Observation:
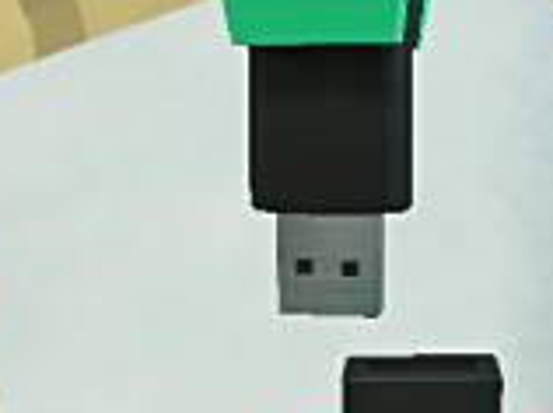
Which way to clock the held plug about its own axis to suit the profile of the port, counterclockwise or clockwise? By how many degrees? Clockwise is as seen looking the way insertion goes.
counterclockwise, 8°

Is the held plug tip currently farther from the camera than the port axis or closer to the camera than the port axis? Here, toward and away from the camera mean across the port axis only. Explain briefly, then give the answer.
Leading end at [332, 313], port at [421, 365]
Gap along the axis ≈ 4.6 mm
Pushed straight in, it lands at [333, 351]
Its miss has a component of 15.2 px farther from the camera
Scale that way ≈ 2.29 px/mm
Offset = 15.2 / 2.29 = 6.6 mm
So: farther

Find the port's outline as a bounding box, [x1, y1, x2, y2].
[365, 358, 477, 371]

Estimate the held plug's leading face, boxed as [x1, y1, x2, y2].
[277, 307, 386, 318]

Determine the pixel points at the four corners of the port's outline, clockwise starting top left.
[367, 359], [475, 358], [477, 370], [365, 371]

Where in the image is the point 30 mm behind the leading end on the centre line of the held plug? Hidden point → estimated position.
[330, 53]

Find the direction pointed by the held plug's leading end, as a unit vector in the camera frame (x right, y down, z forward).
[0.00, 0.99, 0.16]

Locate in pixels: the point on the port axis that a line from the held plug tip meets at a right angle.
[421, 324]
